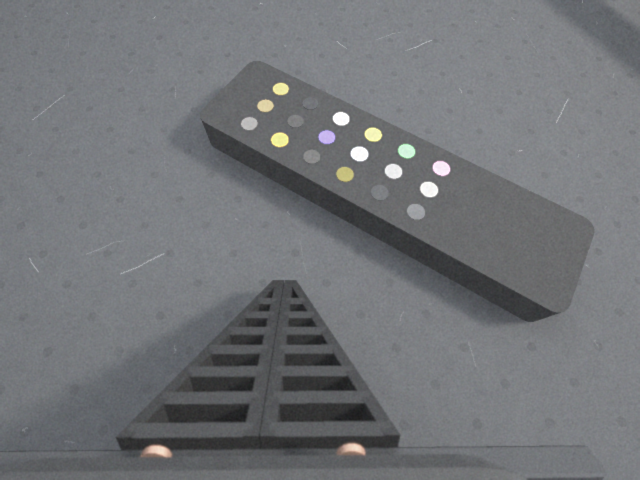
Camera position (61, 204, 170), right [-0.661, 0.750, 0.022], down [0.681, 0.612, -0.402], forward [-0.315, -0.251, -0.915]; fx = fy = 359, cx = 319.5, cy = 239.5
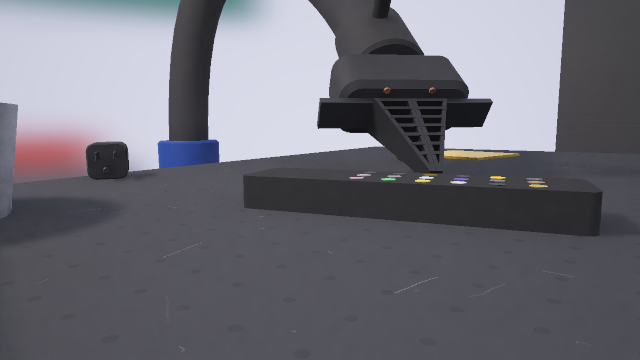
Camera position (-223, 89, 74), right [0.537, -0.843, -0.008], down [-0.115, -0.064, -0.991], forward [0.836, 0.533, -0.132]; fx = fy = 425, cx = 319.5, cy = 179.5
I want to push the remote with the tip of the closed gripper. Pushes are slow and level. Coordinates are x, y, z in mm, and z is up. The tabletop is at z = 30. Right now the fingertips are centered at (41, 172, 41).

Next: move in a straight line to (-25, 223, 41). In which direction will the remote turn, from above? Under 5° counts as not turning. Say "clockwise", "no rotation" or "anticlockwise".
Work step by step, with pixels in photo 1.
The push goes from (284, 289) to (495, 251).
In photo 1, it goes mostly right.
The center of mass is at (381, 178).
The push's line passes below the center of mass.
Pushing right, below the center of mass, turns it counterclockwise.
Answer: anticlockwise

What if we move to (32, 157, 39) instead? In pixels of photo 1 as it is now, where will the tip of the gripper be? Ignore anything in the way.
(273, 250)

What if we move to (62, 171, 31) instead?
(246, 335)
